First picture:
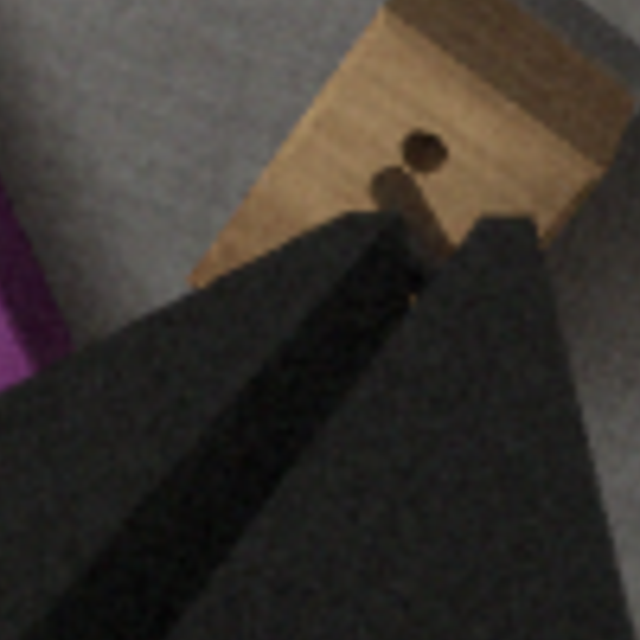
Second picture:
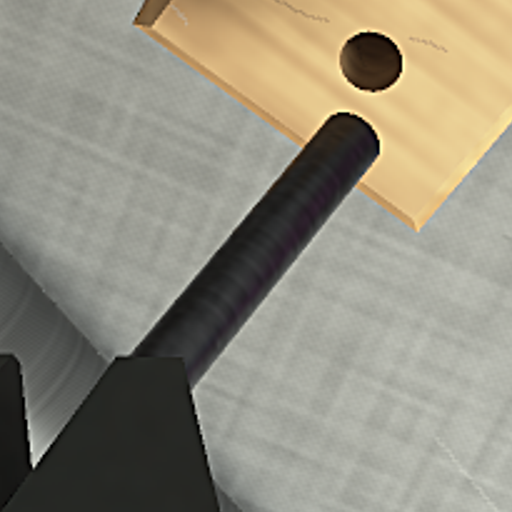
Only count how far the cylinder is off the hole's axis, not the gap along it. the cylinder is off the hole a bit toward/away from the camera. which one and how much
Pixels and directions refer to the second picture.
away, 0.9 mm

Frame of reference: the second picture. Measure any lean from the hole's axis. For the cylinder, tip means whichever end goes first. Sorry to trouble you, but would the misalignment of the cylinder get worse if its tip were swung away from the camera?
No

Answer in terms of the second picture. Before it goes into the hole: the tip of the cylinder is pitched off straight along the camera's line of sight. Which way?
Toward the lens

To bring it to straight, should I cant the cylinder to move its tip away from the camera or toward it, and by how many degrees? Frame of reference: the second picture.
Tip away from the camera, 16°

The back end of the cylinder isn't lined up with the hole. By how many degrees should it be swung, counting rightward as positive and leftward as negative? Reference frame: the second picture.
+16°

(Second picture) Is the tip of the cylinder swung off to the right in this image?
Yes.
